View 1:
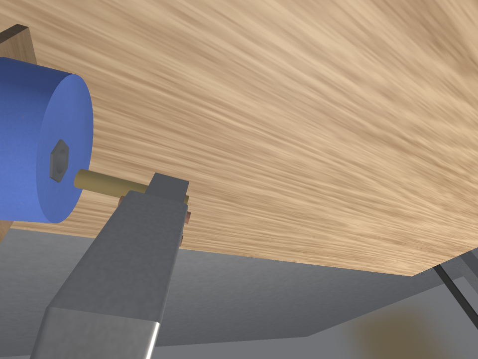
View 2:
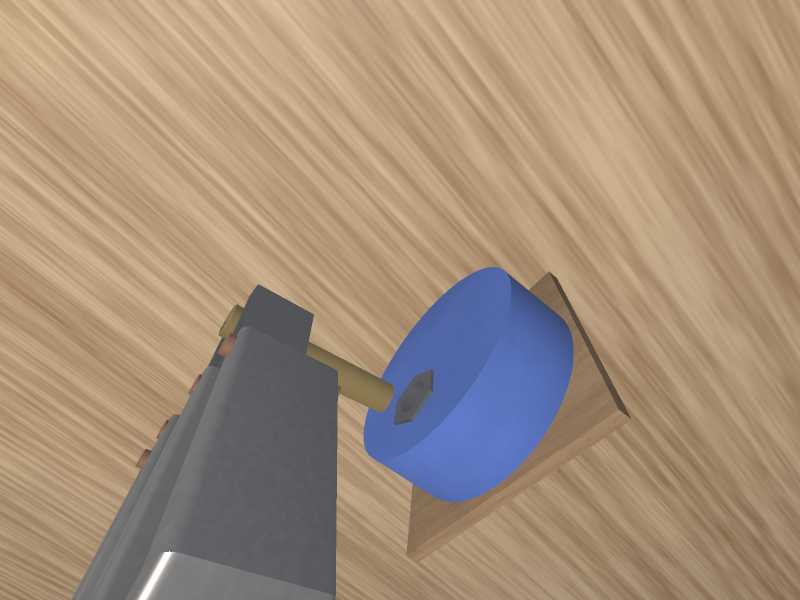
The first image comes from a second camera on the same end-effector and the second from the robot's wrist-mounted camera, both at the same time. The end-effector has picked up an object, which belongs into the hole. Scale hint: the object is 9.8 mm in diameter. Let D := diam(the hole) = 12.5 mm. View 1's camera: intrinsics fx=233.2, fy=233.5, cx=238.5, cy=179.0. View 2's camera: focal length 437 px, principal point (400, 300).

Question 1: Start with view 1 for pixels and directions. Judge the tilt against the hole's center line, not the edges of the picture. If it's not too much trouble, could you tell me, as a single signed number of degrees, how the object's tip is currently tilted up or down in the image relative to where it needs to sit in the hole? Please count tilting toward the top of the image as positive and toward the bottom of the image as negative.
+7.6°
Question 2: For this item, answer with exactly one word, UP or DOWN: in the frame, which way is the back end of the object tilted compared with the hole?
DOWN
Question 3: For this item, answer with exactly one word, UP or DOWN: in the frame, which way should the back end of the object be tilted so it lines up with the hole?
UP
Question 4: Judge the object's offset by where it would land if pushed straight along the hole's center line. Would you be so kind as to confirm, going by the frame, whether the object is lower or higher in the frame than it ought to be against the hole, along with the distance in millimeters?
Lower, 7.1 mm
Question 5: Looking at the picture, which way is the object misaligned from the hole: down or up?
Down
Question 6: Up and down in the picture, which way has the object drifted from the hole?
Down
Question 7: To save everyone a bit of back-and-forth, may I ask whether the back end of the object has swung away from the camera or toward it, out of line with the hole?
Toward
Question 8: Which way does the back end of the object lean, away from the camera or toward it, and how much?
Toward the camera, 7.5 degrees.
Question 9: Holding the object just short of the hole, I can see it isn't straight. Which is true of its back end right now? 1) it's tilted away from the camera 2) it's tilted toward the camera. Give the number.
2
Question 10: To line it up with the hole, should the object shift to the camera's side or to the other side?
the other side
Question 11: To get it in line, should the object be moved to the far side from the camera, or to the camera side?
To the far side from the camera, 6.5 mm.
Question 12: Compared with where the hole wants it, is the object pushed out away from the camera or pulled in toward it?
Pulled in
